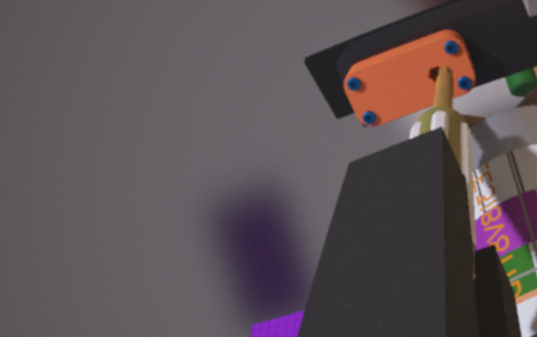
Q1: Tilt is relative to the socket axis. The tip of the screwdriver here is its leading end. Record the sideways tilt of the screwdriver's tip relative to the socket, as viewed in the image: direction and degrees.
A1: Right, 2°
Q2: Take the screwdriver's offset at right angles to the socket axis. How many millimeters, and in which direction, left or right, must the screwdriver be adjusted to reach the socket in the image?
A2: 4 mm, left
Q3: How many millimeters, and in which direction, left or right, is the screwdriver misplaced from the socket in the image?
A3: 4 mm, right
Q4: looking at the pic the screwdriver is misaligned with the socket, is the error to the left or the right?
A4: to the right
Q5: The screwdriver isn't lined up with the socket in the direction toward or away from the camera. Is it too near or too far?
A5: Too near
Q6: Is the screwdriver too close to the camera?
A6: Yes.
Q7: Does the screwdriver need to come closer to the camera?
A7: No.
